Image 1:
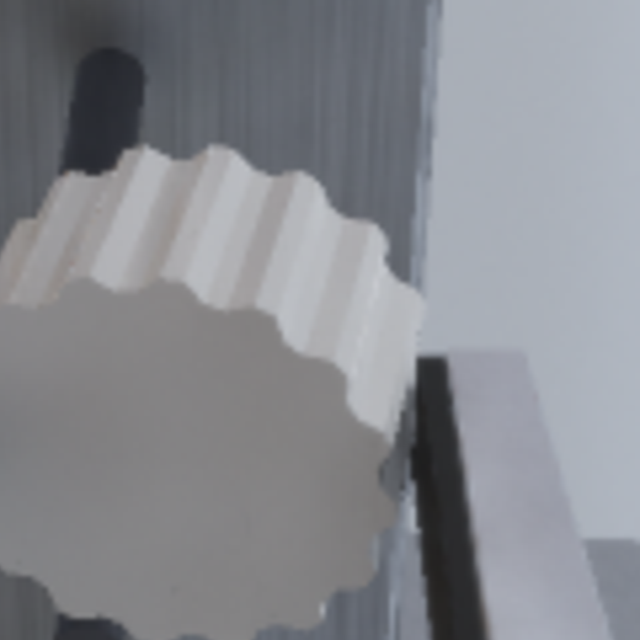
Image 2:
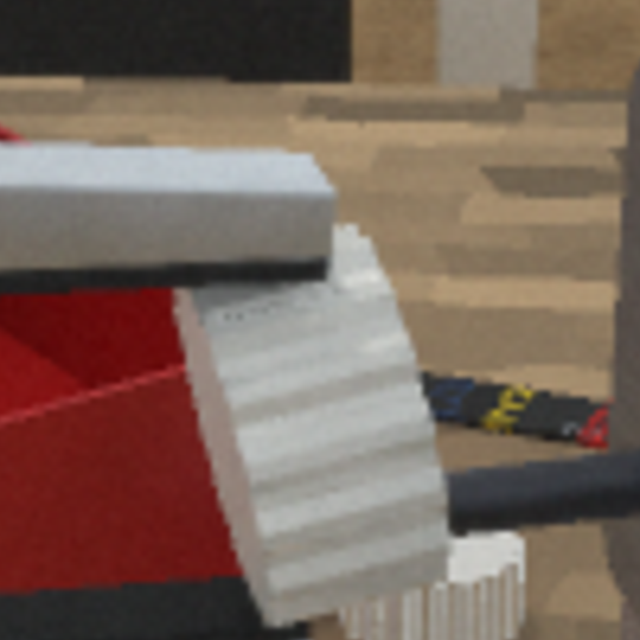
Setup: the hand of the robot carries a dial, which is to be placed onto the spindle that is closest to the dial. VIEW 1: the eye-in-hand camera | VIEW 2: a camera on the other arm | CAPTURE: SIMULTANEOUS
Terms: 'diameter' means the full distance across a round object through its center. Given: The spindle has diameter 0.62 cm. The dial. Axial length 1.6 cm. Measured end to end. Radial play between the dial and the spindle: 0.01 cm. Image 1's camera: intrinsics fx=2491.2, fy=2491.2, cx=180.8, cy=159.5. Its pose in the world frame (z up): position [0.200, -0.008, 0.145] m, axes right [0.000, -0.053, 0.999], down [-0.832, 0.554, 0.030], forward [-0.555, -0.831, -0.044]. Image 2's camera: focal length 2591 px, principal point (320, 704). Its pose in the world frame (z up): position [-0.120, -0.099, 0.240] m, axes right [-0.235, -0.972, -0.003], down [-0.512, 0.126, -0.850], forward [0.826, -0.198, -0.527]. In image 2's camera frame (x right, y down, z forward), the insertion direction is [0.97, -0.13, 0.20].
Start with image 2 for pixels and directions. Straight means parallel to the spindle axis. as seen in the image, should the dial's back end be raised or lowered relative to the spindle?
it should be raised.
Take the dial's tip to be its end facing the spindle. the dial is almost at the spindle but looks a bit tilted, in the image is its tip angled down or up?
its tip is angled up.
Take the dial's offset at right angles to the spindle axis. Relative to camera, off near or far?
Near
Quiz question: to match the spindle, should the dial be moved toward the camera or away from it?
Away from it
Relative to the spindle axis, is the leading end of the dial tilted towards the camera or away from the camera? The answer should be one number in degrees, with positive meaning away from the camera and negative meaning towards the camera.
-5
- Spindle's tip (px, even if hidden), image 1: (78, 300)
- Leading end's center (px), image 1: (210, 332)
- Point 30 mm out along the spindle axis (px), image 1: (38, 571)
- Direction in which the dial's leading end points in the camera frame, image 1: [0.22, -0.54, 0.81]
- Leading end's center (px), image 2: (396, 405)
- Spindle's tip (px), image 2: (442, 505)
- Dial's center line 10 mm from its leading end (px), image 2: (290, 433)
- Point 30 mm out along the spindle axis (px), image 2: (122, 542)
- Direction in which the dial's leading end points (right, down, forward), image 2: [0.96, -0.26, 0.10]
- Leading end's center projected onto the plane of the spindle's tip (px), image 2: (442, 400)
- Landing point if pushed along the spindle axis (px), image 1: (212, 297)
